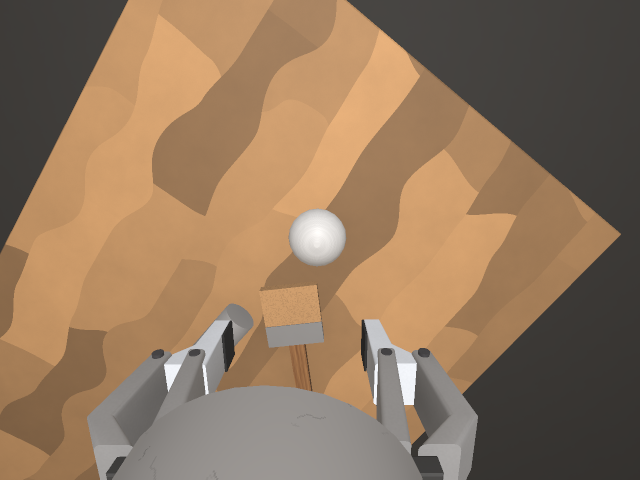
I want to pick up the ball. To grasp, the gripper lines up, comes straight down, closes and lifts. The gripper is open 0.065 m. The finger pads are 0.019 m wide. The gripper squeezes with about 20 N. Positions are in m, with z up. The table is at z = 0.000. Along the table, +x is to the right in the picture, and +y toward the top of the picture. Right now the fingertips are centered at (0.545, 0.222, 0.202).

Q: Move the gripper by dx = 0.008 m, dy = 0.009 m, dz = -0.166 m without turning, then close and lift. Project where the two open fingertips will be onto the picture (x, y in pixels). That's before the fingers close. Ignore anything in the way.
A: (285, 239) and (350, 238)

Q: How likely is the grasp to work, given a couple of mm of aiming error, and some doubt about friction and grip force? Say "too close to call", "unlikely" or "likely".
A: likely
